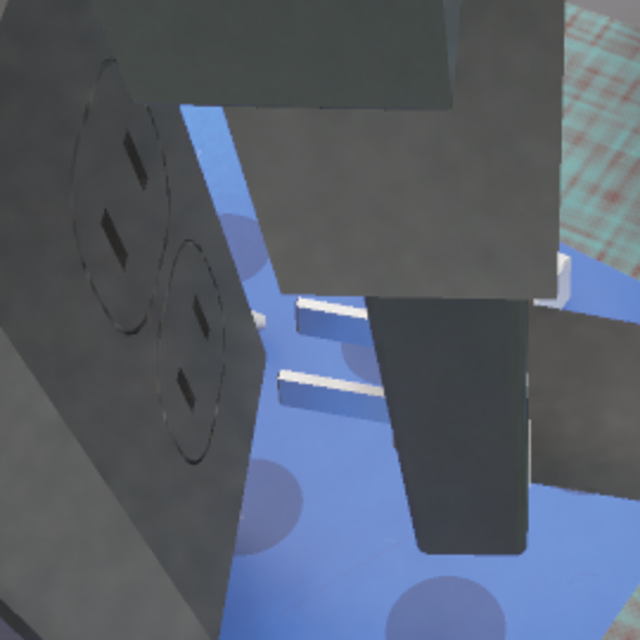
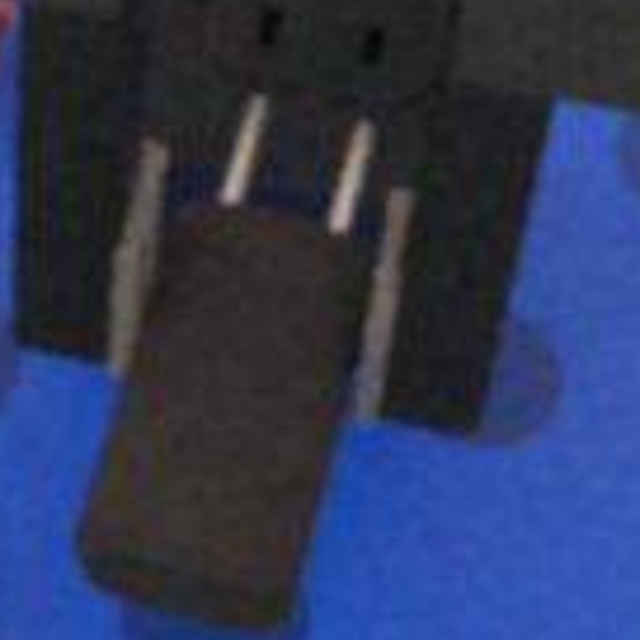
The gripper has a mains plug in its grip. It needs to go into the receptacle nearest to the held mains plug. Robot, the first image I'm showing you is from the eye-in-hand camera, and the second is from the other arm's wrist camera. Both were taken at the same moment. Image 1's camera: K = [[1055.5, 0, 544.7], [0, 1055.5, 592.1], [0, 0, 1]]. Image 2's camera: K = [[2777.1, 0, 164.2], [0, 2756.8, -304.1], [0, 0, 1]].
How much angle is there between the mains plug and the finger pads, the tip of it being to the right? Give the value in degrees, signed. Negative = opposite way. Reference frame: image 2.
4.1

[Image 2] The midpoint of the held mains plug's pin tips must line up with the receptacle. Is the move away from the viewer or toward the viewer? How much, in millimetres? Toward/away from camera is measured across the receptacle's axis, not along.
0 mm

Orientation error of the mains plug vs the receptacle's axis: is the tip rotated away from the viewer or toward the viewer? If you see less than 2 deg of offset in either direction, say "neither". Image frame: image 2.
toward

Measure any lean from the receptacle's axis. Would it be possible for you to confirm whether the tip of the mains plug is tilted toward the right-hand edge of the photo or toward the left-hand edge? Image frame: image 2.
It is tilted toward the right-hand edge.

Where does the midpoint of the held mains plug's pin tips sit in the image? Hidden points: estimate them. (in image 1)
[287, 351]

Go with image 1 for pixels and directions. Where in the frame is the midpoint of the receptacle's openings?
[194, 353]

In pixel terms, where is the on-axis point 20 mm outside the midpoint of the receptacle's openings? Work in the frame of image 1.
[336, 356]

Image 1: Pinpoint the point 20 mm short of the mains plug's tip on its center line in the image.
[428, 375]

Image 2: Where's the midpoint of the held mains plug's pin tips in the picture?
[311, 121]

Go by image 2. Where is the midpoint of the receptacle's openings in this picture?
[320, 37]

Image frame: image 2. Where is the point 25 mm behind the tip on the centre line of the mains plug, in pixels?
[258, 308]

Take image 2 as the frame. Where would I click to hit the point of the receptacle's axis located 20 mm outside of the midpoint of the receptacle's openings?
[294, 165]

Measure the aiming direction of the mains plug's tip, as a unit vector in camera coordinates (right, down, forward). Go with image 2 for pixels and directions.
[0.27, -0.75, 0.60]

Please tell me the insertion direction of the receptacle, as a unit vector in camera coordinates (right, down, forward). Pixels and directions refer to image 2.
[0.19, -0.66, 0.73]

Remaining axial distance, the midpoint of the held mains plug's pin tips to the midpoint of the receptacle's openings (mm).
13 mm

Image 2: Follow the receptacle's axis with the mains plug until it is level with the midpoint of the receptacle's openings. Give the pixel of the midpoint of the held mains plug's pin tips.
[328, 39]

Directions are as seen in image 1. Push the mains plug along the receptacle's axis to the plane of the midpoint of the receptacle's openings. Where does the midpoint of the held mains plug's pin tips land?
[195, 349]

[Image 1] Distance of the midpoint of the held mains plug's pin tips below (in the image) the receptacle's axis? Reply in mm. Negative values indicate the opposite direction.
-1
